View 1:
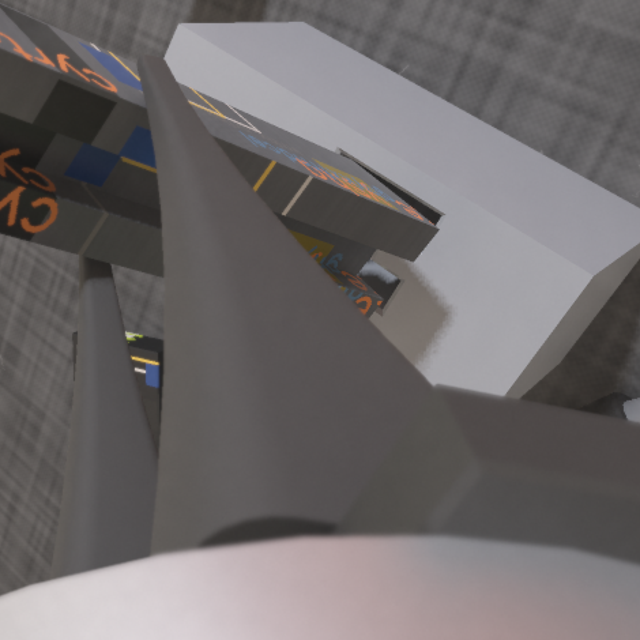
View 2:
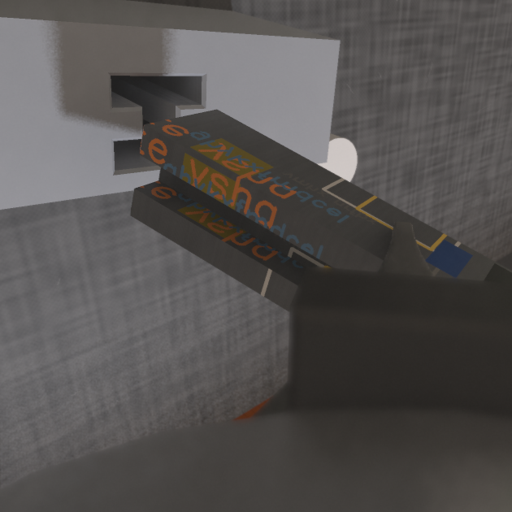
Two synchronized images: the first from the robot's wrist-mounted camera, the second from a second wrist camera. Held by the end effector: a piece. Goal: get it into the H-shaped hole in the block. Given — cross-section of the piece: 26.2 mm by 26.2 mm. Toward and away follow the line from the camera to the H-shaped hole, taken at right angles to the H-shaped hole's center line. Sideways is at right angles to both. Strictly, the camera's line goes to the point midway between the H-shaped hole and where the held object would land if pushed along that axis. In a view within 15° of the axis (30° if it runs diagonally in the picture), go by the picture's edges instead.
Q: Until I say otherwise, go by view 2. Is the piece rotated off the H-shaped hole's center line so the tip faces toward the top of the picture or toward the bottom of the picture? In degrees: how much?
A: 1.1° up

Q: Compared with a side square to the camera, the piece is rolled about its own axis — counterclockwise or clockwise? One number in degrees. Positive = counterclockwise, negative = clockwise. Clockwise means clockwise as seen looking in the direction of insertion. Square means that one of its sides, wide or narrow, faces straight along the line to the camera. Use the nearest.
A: 33.2

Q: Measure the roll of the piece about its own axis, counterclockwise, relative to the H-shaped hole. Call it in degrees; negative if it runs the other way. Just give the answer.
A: -1.1

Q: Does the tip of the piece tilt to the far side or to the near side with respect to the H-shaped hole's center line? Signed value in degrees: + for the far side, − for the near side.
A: -23.0

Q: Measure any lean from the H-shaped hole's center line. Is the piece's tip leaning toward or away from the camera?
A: It's leaning toward the camera.

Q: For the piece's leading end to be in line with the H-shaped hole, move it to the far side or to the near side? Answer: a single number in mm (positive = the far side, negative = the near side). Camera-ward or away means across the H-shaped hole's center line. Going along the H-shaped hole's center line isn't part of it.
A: 3

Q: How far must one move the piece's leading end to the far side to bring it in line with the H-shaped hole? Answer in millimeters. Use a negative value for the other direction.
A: 3

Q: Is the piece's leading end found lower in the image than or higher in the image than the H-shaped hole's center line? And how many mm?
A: 7 mm lower

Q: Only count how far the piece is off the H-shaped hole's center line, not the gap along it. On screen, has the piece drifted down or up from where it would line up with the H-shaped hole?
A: Down

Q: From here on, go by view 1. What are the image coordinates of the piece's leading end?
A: [359, 244]

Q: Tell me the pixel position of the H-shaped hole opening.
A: [359, 231]

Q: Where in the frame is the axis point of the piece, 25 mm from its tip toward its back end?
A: [286, 218]

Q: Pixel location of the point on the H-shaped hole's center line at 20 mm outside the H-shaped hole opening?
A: [318, 246]

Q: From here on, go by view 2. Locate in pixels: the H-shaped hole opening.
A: [161, 122]

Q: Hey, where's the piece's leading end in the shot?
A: [171, 158]

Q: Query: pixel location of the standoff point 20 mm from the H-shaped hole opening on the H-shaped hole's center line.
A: [198, 142]

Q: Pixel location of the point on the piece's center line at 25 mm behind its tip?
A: [246, 201]

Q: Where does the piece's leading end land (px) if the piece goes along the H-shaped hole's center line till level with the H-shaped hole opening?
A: [139, 140]

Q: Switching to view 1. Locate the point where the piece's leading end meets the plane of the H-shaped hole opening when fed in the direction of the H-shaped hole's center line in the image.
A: [393, 231]
